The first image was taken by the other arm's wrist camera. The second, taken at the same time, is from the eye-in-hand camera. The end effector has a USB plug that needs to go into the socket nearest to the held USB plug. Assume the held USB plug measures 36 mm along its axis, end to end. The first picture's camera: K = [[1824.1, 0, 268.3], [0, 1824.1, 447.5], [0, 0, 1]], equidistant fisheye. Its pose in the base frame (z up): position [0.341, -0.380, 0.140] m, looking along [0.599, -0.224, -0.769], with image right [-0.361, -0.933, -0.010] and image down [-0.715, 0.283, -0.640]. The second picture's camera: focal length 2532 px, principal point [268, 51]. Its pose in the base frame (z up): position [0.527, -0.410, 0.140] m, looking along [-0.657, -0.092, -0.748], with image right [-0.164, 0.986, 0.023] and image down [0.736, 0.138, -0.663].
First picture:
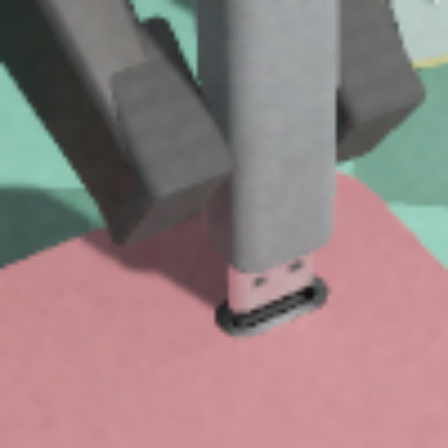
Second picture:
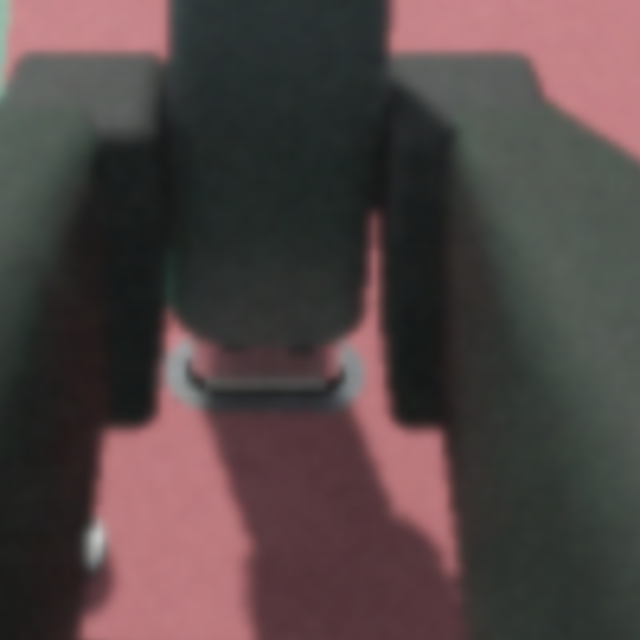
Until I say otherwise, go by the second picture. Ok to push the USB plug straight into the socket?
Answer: Yes. It's lined up and straight, so guide it straight in.

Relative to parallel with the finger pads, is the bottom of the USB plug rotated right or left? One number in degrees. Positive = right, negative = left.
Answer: -1.3
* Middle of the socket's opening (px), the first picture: [272, 304]
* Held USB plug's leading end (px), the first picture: [270, 292]
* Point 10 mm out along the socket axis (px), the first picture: [270, 223]
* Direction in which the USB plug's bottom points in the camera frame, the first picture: [0.01, 0.64, 0.77]
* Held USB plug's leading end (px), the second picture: [266, 363]
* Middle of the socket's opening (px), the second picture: [265, 372]
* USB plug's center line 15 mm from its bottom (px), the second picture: [272, 194]
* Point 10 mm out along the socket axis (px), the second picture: [269, 264]
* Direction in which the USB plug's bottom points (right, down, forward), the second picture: [-0.02, 0.66, 0.75]
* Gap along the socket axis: 1.3 mm
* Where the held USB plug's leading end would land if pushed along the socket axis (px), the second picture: [265, 376]
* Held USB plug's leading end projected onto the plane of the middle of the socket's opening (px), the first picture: [270, 302]

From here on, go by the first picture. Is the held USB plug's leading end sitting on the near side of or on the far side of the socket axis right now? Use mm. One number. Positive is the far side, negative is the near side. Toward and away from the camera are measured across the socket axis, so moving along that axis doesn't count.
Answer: 0.2

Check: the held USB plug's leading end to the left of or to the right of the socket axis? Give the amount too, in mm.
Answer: 0.1 mm left
